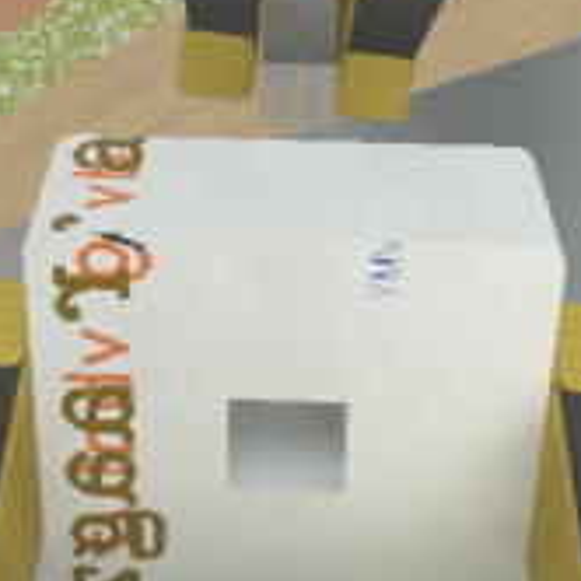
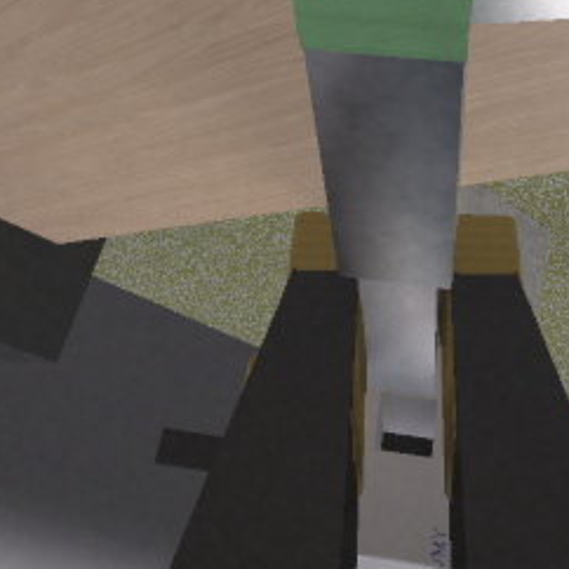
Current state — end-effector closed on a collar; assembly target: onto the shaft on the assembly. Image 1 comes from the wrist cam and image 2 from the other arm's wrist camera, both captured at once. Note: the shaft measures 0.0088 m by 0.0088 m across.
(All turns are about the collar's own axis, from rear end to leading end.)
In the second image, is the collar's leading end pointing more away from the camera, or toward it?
toward
